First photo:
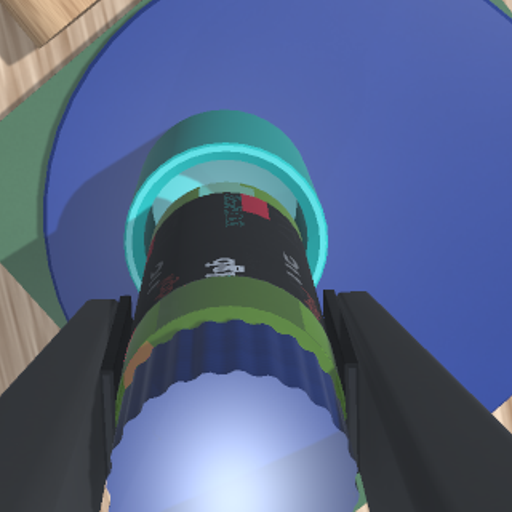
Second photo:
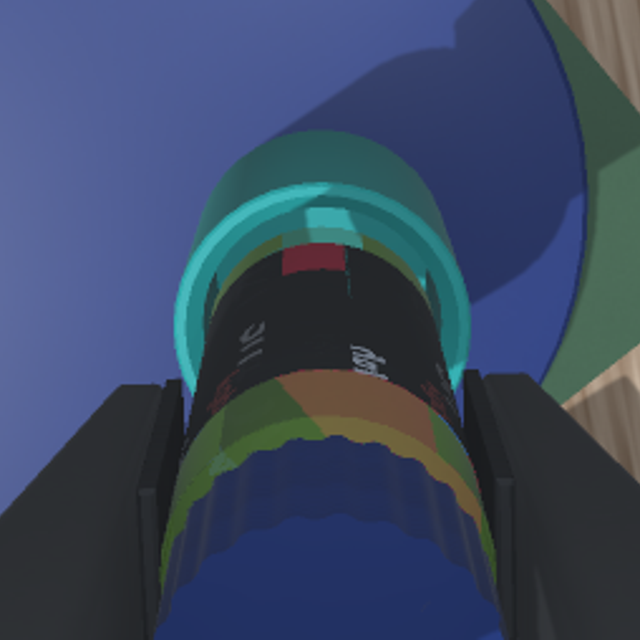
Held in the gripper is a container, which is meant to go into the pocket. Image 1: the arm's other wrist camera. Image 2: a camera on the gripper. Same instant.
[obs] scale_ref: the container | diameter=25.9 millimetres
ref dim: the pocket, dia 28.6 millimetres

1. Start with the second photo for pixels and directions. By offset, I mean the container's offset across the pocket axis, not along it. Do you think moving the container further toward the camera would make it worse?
Yes
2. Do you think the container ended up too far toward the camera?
Yes
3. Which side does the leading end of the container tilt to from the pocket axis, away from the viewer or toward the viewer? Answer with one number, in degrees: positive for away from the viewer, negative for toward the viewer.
0
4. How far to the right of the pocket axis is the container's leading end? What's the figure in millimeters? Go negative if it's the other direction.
-0.1
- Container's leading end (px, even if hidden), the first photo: (226, 253)
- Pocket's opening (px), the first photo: (225, 243)
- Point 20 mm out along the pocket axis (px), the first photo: (227, 287)
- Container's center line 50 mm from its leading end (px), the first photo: (230, 399)
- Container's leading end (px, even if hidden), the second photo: (321, 330)
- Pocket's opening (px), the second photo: (322, 329)
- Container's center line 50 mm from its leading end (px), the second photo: (327, 550)
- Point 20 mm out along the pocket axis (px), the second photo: (323, 397)
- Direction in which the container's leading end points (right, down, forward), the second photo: [0.01, -0.13, 0.99]
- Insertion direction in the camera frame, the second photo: [0.01, -0.13, 0.99]
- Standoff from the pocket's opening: 2.6 mm
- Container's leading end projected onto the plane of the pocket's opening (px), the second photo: (321, 322)
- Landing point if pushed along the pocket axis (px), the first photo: (226, 247)
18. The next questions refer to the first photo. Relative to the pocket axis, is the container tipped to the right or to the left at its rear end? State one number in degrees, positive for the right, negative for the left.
0
